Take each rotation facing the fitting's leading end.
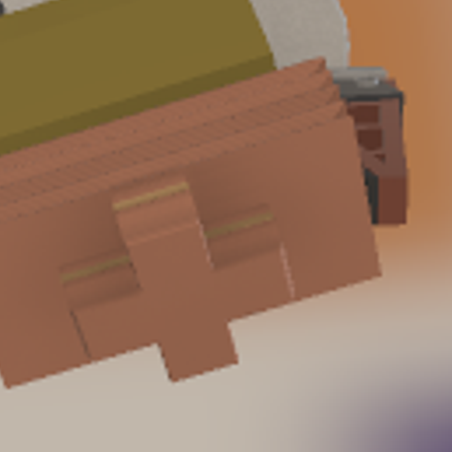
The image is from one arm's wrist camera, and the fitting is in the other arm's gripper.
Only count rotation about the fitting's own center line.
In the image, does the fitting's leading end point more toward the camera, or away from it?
toward

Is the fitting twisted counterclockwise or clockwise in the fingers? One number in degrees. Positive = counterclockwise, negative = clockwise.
17
